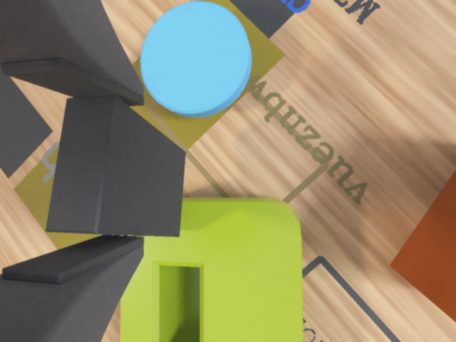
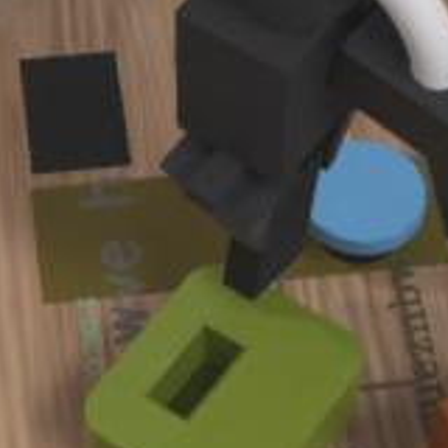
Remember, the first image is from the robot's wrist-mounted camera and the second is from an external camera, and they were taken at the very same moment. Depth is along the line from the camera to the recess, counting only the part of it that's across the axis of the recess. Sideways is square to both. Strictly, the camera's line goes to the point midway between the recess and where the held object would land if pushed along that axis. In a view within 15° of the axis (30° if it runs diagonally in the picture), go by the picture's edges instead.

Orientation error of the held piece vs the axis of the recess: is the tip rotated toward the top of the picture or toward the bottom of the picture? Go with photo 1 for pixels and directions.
down
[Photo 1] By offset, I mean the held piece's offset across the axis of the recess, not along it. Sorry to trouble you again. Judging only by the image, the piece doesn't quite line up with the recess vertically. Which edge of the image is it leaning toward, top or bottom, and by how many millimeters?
Top, 38.9 mm
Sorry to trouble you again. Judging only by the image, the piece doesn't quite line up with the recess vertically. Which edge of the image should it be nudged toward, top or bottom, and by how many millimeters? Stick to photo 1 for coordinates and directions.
Bottom, 38.9 mm
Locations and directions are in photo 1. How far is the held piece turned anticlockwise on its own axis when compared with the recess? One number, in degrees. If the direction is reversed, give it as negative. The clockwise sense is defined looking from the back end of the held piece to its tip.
-1
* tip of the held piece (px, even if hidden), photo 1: (167, 193)
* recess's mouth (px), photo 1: (177, 314)
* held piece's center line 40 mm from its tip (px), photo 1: (99, 168)
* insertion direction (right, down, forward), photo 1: [0.21, 0.04, 0.98]
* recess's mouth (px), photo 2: (195, 367)
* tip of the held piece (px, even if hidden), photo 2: (263, 268)
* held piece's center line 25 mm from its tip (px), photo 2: (273, 214)
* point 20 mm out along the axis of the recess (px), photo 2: (196, 332)
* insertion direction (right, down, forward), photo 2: [-0.04, 0.59, 0.80]
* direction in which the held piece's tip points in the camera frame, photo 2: [-0.13, 0.70, 0.70]
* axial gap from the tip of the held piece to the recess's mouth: 2.6 mm
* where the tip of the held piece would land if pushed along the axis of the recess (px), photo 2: (262, 273)
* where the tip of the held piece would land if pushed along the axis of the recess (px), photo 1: (169, 193)
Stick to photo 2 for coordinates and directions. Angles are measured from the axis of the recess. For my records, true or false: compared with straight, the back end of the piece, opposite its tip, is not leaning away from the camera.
False
